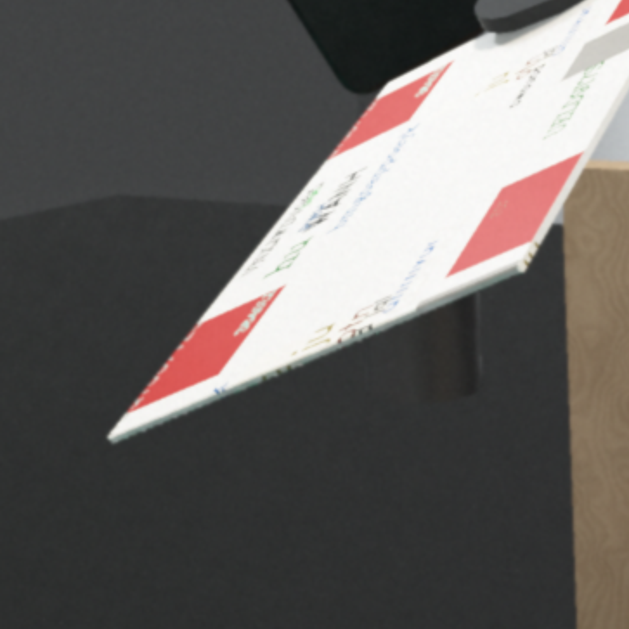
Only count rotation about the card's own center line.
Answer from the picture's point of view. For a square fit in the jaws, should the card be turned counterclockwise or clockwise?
clockwise
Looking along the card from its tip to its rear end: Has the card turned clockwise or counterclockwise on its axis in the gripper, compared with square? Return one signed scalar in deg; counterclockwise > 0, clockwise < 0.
5
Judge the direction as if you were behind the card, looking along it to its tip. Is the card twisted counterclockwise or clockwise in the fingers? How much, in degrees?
5° clockwise
